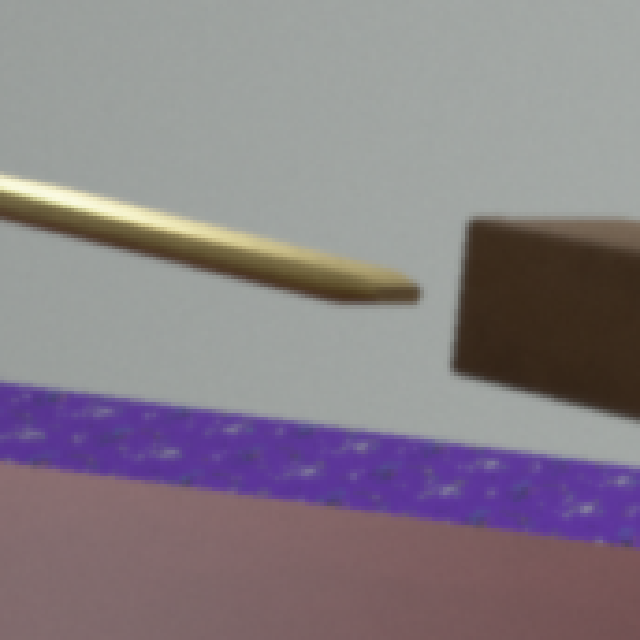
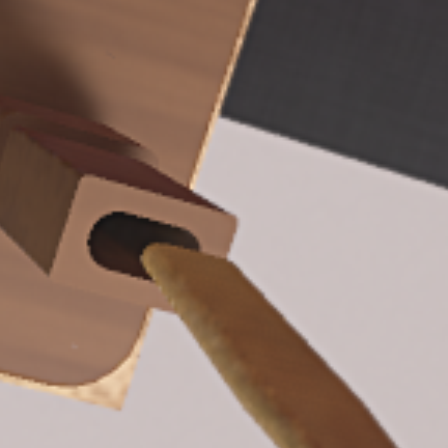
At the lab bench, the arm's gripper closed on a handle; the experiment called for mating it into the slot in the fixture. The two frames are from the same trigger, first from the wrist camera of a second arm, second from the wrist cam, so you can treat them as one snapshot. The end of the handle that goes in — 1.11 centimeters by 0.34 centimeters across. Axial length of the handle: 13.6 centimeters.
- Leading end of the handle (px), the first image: [398, 294]
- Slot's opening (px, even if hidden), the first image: [548, 293]
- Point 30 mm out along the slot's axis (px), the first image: [330, 245]
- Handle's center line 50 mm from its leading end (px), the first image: [24, 202]
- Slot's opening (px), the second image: [144, 248]
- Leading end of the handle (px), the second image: [182, 256]
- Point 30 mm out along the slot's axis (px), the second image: [235, 317]
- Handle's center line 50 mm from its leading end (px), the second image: [305, 407]
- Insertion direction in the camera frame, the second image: [-0.15, -0.16, 0.98]
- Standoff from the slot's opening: 17 mm
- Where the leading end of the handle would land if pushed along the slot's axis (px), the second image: [135, 222]
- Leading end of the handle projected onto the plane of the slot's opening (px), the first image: [526, 324]
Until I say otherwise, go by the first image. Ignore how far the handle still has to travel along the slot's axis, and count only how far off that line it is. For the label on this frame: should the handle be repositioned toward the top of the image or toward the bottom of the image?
Top
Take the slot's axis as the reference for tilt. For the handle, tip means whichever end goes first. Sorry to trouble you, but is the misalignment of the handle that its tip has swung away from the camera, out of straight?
Yes
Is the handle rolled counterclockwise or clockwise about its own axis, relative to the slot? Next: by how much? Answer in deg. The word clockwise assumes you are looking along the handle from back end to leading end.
Counterclockwise, 3 degrees
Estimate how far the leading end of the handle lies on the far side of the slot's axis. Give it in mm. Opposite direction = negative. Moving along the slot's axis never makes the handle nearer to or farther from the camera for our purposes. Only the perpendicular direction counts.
-2
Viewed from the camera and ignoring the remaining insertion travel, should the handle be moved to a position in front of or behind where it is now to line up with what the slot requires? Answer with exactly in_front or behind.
behind
